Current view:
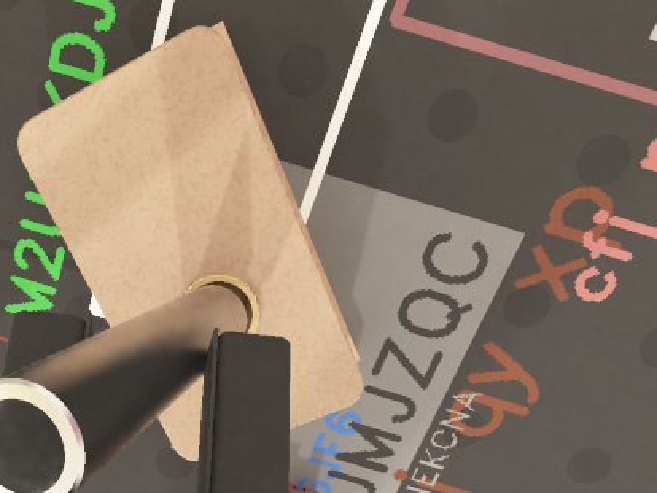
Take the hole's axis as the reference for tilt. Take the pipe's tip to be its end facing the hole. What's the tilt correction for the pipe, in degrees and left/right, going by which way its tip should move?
14° left

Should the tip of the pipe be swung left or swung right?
It should be swung left.

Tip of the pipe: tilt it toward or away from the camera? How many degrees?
Toward, 5°

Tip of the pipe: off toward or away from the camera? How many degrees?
Away, 5°

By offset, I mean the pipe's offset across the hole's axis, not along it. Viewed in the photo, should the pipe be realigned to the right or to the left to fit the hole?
Right

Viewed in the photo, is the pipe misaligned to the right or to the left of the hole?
Left

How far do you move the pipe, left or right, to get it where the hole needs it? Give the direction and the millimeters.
1 mm right
